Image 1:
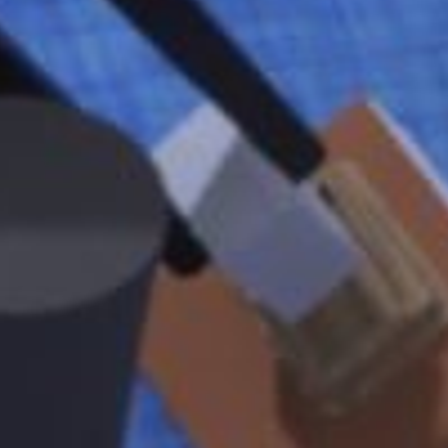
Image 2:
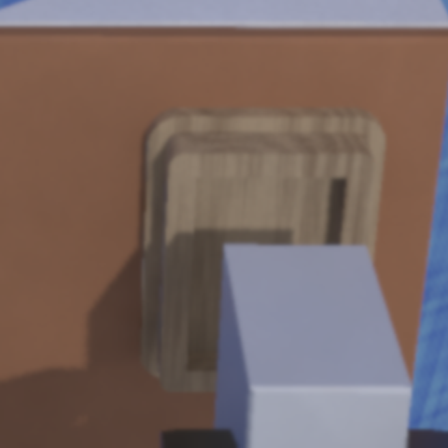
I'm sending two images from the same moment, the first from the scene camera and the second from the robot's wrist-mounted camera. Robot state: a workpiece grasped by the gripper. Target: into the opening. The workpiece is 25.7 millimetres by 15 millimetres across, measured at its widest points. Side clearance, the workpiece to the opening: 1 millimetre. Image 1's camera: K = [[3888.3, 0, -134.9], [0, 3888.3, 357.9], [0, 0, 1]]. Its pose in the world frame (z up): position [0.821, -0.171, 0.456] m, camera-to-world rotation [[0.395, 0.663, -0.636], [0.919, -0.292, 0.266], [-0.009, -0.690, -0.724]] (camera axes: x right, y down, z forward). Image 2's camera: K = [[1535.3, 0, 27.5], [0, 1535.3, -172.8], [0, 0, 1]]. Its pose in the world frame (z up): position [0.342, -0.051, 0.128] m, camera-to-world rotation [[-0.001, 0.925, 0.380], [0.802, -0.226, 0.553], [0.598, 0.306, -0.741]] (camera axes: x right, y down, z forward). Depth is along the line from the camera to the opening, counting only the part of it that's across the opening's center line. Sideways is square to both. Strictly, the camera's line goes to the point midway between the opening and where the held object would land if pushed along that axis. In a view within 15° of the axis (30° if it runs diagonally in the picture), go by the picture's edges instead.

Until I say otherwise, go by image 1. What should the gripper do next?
Shift the workpiece 0.0010 m down in the image. Then guide it straight in.
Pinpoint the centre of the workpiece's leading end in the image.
(290, 240)
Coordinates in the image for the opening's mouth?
(323, 275)
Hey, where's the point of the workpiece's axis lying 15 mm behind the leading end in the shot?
(241, 198)
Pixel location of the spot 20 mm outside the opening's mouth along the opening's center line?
(261, 223)
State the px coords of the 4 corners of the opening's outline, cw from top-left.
(242, 253), (323, 183), (408, 298), (324, 370)
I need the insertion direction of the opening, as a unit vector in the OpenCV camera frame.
[0.56, 0.38, 0.74]
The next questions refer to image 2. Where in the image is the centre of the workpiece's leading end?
(287, 342)
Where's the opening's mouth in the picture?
(264, 277)
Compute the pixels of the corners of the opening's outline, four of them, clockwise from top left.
(196, 177), (347, 177), (328, 372), (186, 371)
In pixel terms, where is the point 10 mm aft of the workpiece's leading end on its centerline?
(301, 407)
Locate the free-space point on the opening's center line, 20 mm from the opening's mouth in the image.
(291, 403)
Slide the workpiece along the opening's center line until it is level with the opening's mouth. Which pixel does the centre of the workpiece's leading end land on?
(272, 273)
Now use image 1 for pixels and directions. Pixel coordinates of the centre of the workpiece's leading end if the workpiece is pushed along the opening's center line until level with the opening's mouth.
(326, 269)
